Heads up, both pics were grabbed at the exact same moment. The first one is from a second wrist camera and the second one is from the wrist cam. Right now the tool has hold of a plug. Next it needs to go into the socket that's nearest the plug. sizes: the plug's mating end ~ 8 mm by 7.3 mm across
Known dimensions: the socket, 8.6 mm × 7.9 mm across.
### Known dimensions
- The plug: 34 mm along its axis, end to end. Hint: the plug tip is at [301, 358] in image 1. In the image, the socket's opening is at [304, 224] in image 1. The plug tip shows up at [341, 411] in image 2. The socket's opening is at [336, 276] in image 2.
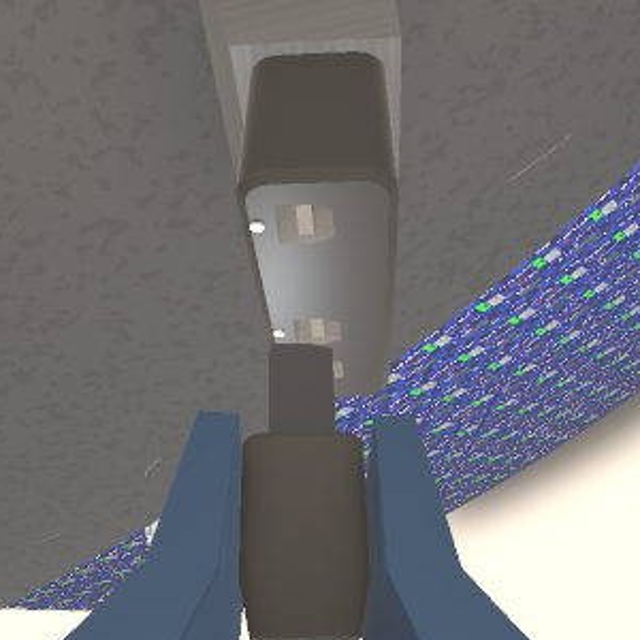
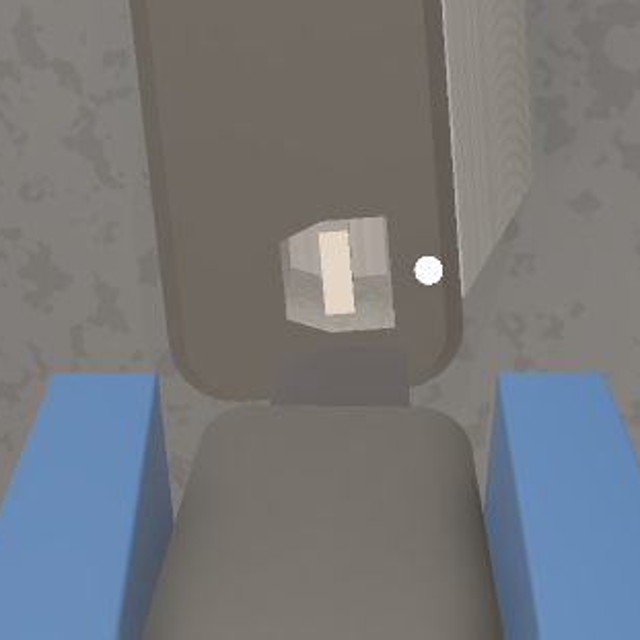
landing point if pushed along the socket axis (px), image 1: [304, 221]
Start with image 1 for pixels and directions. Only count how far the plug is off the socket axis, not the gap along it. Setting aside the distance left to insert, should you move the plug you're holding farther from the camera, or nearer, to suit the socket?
Farther
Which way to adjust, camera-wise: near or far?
Far.
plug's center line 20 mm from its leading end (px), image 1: [303, 518]
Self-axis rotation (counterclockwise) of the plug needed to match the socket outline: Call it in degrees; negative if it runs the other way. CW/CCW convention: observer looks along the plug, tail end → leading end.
5
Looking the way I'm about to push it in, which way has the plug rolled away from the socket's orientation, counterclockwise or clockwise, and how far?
Clockwise, 5°.
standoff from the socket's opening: 21 mm
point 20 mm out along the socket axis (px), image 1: [301, 350]
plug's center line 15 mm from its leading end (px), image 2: [333, 555]
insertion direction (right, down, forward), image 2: [0.00, -0.19, 0.98]
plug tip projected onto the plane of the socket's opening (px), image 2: [337, 284]
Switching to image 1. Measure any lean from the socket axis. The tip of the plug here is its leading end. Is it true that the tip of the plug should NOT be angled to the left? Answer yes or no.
yes
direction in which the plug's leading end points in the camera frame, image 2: [0.04, -0.19, 0.98]
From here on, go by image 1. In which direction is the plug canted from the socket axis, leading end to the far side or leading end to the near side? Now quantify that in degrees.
0°
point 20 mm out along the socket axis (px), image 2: [340, 389]
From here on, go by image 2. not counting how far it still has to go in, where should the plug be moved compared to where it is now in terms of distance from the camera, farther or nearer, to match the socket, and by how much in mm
nearer, 1 mm
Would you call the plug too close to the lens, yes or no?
No
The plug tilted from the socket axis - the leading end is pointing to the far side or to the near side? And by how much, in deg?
0°
